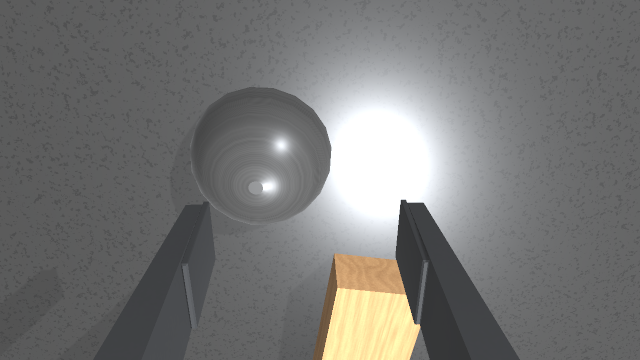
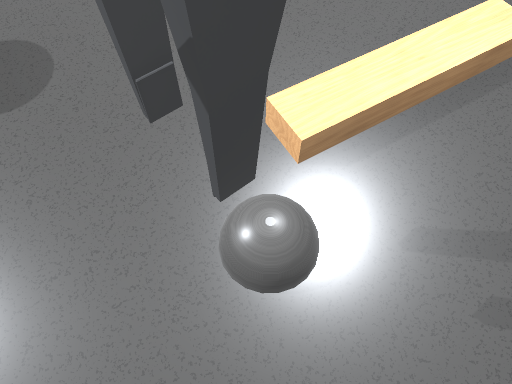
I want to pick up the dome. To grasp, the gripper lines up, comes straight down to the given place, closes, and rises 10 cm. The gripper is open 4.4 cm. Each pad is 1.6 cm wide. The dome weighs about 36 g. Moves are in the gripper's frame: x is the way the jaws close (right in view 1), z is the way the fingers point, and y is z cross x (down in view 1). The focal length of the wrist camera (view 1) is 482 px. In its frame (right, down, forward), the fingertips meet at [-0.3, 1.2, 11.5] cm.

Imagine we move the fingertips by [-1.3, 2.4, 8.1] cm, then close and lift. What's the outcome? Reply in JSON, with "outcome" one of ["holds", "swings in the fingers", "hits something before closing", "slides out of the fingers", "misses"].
{"outcome": "hits something before closing"}

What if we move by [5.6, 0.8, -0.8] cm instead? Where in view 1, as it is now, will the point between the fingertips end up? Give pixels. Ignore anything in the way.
[544, 274]

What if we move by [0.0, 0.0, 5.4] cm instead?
[304, 141]

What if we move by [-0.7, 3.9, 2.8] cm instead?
[284, 283]

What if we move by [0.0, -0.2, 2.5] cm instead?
[305, 175]
